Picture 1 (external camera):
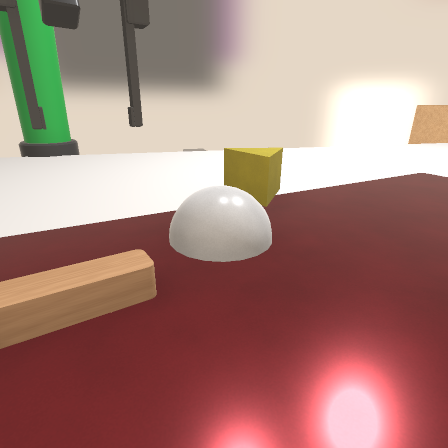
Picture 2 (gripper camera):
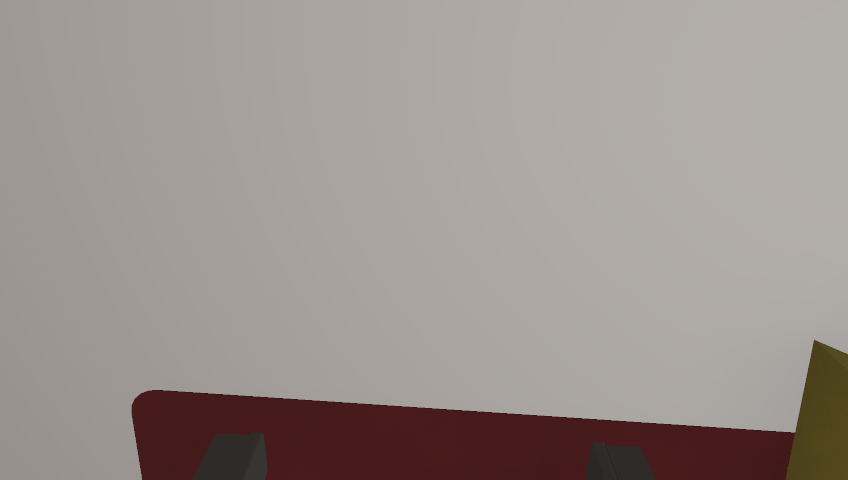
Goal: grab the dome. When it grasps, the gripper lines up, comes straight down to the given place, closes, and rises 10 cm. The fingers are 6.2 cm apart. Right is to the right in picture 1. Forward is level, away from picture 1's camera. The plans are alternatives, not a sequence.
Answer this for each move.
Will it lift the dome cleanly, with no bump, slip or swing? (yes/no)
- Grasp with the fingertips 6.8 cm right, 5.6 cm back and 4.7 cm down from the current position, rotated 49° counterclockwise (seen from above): no
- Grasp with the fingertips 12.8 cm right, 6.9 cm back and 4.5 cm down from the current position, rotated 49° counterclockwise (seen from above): no
